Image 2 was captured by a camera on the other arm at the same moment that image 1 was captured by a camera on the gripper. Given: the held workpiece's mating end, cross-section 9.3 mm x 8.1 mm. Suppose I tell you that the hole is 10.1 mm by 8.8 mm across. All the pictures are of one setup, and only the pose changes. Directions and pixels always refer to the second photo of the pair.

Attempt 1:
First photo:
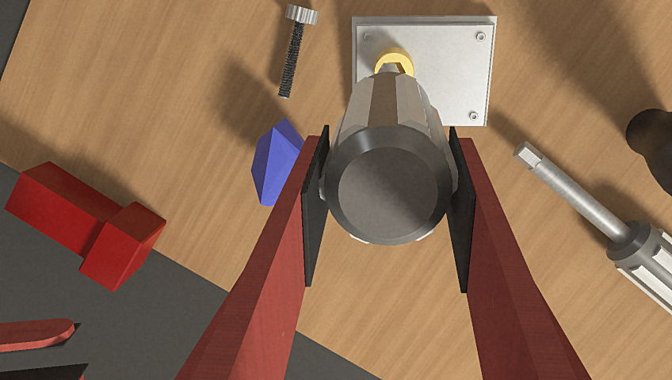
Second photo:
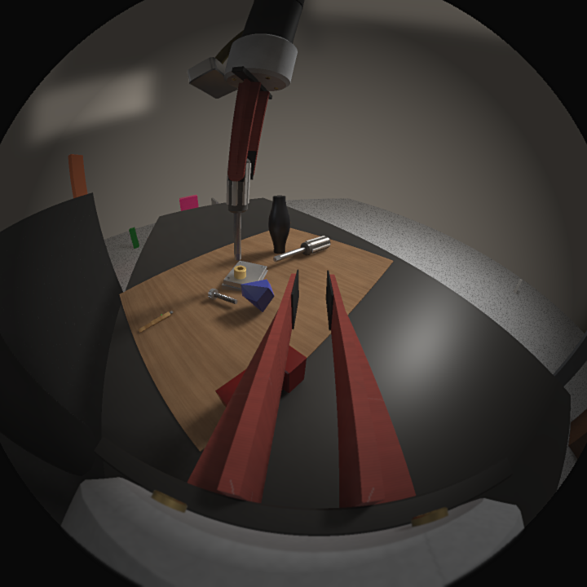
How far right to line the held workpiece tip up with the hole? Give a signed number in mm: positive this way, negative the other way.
+3.6
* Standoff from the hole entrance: 14.5 mm

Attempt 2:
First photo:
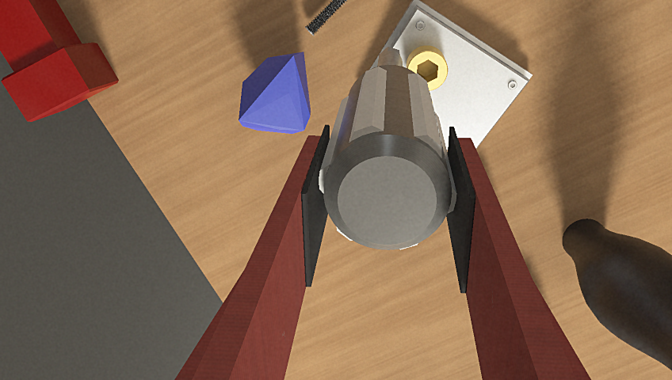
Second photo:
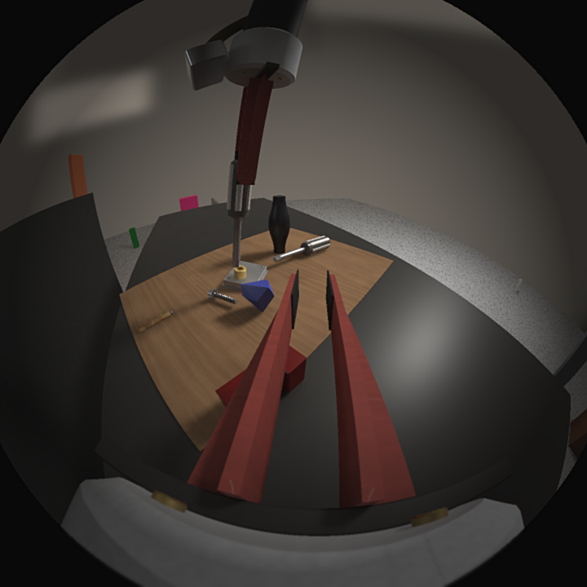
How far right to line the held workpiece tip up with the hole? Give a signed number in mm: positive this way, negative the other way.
+5.5
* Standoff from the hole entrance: 13.1 mm

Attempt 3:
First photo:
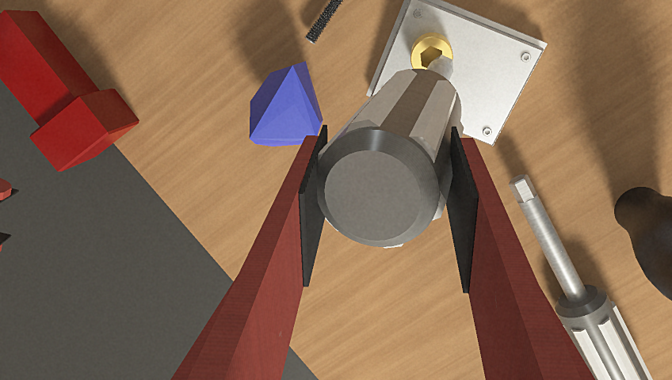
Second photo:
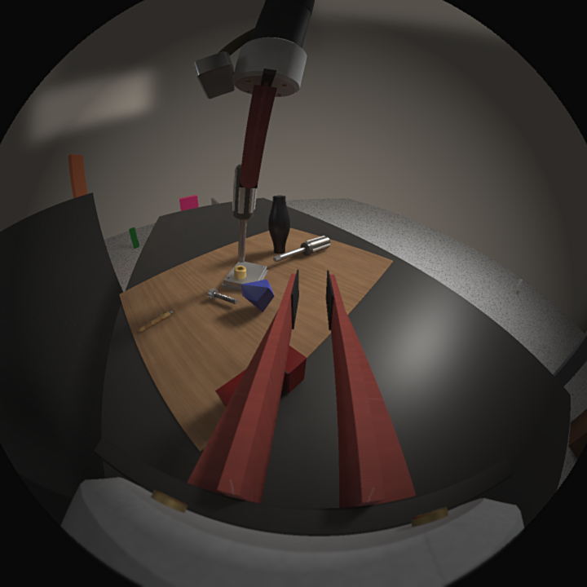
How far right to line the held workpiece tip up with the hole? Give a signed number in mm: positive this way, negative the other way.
-1.3
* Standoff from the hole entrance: 9.3 mm
